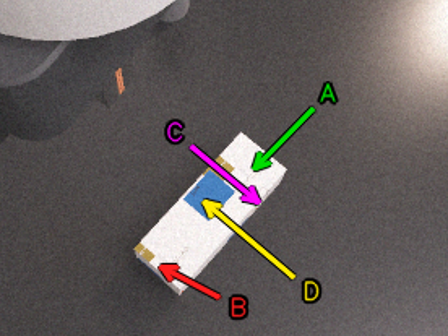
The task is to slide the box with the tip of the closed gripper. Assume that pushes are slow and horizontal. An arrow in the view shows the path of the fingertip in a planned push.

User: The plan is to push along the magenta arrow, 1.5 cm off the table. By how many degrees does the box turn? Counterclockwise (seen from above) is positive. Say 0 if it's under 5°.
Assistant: -40
